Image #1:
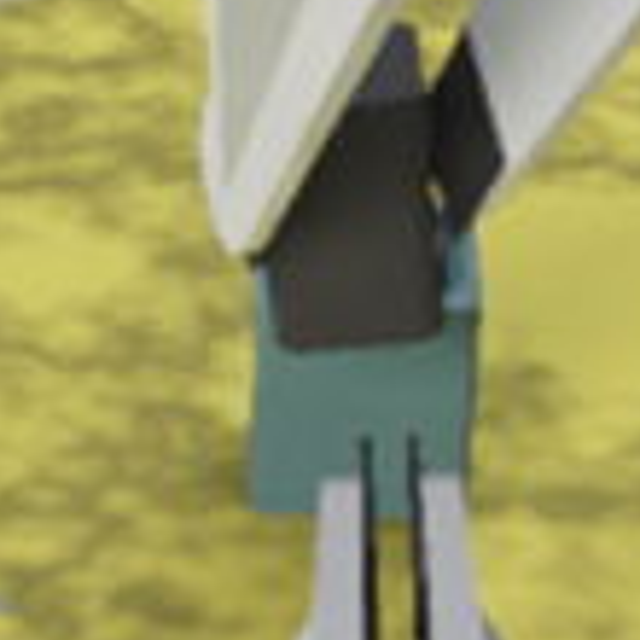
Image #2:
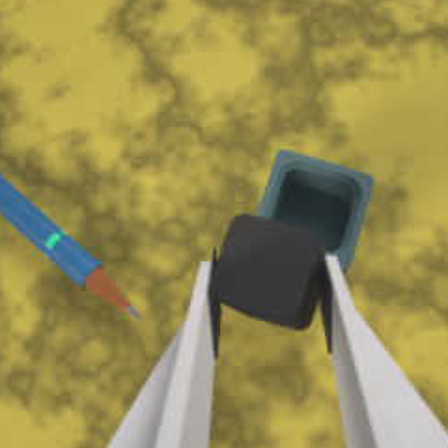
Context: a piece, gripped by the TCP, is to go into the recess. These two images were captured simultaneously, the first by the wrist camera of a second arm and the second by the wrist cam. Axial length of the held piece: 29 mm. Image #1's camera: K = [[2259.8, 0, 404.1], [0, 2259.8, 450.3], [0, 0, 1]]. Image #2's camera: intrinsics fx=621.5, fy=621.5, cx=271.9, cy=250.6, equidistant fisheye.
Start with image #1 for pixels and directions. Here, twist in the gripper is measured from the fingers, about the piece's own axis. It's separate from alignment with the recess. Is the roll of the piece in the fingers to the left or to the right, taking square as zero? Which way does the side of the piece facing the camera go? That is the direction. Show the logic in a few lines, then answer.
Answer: Across its tip, its midline runs from (275, 310) to (444, 294)
Square in the fingers, that would run from (279, 325) to (438, 279)
So it's rolled about 20° to the left
Answer: Left
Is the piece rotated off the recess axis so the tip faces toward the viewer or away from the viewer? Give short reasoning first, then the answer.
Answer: Tip at (359, 302)
20 mm back along its center line: (339, 140)
If it were straight, that would be at (366, 135)
The difference has a component of 4.1 px toward the viewer
At about 4.27 px/mm, that's 4.1 / 4.27 = 1.0 mm
Its top leans asin(1.0 / 20) = 3° that way, so its tip points away from the viewer
Answer: Away
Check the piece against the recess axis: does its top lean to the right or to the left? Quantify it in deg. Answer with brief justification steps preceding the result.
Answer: Tip at (359, 302)
20 mm back along its center line: (339, 140)
If it were straight, that would be at (366, 135)
The difference has a component of 27.0 px to the left
At about 9.65 px/mm, that's 27.0 / 9.65 = 2.8 mm
Its top leans asin(2.8 / 20) = 8° that way, so its tip points to the right
Answer: 8° left
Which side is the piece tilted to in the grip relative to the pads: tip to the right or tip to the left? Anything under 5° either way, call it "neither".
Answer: Right
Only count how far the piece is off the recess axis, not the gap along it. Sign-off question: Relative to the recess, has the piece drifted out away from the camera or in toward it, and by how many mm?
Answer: In toward the camera, 22.4 mm
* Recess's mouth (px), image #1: (367, 248)
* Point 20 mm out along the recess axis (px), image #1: (374, 93)
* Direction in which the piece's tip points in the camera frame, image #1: [0.09, 0.80, 0.59]
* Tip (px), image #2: (282, 286)
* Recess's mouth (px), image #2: (313, 208)
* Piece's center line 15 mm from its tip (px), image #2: (273, 276)
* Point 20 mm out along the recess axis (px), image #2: (319, 184)
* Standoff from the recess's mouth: 5.6 mm
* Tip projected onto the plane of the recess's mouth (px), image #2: (282, 289)
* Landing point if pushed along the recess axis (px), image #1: (357, 346)
